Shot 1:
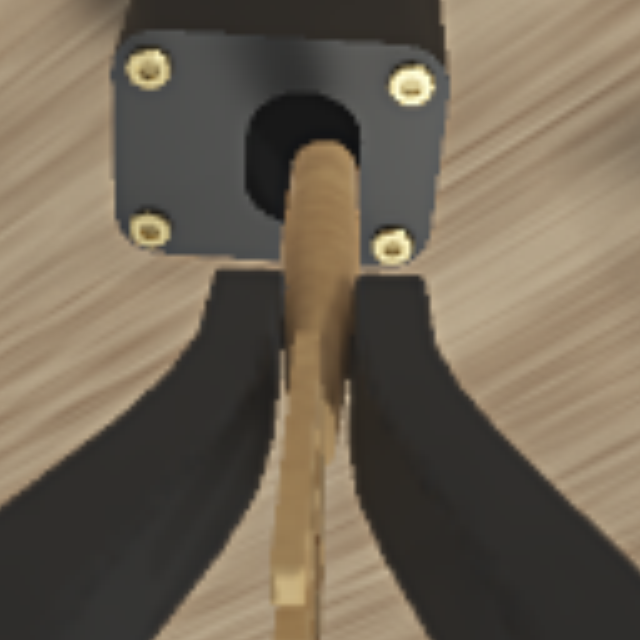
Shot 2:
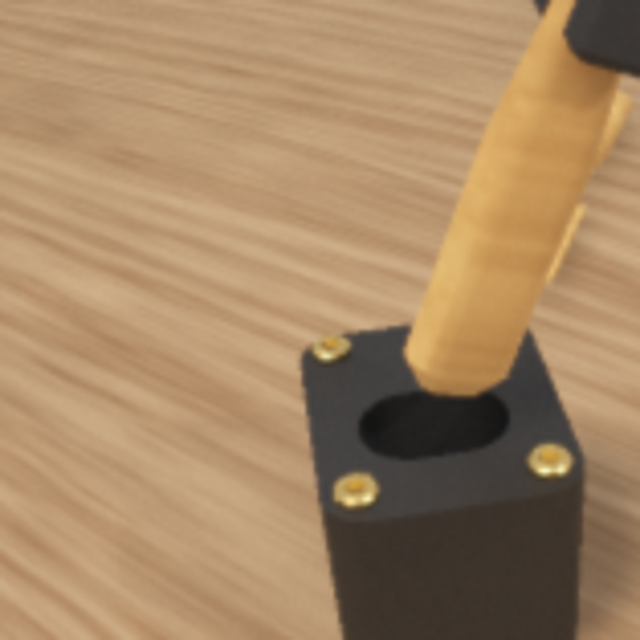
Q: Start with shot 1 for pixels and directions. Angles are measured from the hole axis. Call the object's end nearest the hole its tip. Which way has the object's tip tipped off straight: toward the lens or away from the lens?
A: Away from the lens, by 20.9°.
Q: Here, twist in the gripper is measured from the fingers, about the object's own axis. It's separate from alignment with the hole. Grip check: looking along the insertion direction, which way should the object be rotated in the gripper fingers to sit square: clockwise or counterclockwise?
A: Clockwise
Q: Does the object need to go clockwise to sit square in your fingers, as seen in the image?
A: Yes
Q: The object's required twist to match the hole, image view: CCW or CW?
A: CW
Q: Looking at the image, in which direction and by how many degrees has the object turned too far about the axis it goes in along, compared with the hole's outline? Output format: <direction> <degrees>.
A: counterclockwise 6.6
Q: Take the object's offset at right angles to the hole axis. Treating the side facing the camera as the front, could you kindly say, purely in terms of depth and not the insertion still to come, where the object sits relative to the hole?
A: In front of it
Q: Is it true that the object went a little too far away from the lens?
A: No
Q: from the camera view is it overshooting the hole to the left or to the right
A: to the right
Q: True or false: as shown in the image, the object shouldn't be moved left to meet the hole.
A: False
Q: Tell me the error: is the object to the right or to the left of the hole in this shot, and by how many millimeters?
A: To the right, 3.6 millimeters
